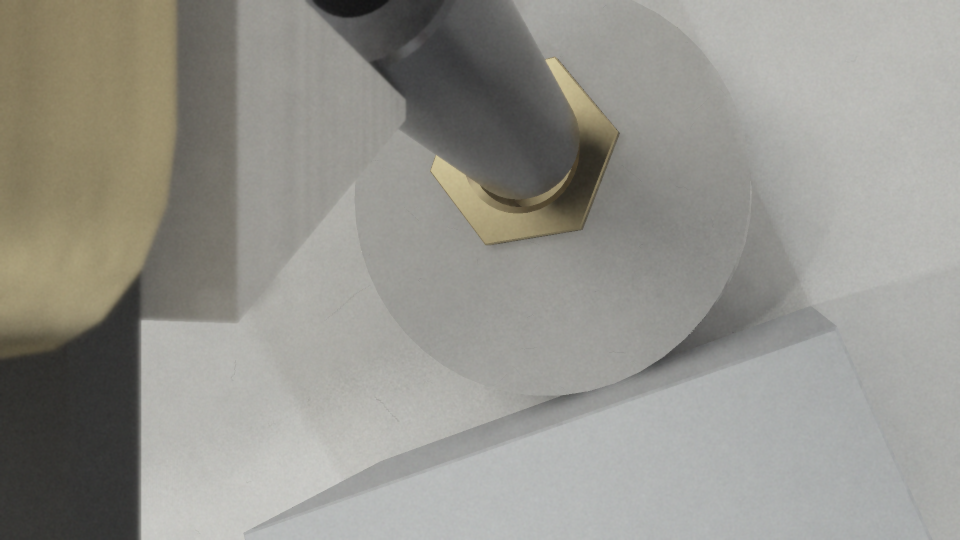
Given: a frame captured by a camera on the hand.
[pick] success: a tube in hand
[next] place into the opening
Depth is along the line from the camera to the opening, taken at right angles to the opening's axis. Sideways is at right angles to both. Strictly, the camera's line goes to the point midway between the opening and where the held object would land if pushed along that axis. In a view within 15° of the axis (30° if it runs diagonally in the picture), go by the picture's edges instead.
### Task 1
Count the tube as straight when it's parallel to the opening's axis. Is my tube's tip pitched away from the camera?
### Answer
Yes.
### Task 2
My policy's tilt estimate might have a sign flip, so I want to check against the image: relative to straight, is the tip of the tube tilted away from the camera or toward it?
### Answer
The tip is tilted away from the camera.
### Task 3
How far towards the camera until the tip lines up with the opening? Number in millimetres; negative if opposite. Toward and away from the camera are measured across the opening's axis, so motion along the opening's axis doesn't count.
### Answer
-5.4
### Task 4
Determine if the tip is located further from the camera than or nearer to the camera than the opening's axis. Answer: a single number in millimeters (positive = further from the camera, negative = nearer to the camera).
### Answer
-5.4
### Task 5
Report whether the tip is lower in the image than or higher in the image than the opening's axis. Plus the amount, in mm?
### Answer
2.7 mm higher
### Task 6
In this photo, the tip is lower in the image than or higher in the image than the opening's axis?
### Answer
higher
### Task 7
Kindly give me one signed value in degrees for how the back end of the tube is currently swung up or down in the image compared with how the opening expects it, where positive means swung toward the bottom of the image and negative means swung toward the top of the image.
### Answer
-6.4°
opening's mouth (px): [519, 152]
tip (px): [520, 140]
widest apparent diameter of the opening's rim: 110 px
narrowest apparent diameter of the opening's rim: 102 px
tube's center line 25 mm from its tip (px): [493, 111]
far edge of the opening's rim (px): [474, 129]
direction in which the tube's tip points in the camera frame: [0.27, 0.09, 0.96]
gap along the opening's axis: 18.4 mm
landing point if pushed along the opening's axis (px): [541, 151]
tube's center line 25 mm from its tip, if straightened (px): [484, 122]
